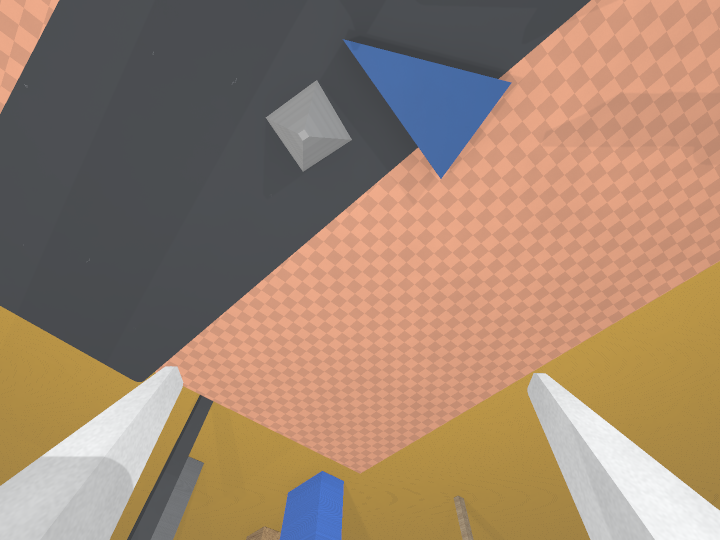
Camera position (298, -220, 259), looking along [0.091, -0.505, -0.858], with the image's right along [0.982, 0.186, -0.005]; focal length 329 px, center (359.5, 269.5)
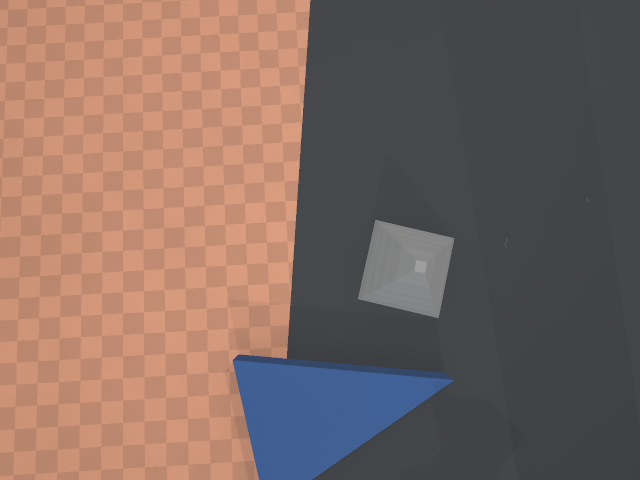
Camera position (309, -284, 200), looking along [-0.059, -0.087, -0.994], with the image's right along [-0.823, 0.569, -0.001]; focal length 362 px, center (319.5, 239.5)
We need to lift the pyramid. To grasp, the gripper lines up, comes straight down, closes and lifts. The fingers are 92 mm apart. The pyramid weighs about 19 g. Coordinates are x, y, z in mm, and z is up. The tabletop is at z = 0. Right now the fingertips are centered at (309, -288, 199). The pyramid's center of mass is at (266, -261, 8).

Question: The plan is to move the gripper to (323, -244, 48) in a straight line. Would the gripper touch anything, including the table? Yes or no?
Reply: No
